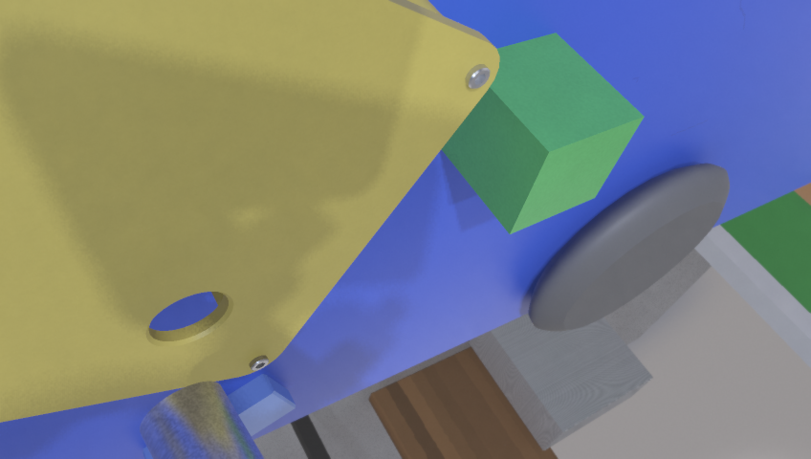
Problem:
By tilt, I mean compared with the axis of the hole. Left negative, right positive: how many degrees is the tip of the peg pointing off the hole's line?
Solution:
-5°
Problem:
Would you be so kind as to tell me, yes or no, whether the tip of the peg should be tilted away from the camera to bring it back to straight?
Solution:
No
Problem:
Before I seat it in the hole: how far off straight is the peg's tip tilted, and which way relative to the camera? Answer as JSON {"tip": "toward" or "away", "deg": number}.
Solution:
{"tip": "away", "deg": 2}
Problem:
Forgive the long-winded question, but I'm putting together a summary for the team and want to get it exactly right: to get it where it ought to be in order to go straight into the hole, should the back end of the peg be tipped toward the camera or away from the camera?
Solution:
Away
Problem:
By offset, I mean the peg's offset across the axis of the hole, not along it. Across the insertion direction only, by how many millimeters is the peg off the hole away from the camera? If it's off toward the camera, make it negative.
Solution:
-4.1 mm
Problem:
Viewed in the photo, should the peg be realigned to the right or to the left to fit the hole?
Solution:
Right
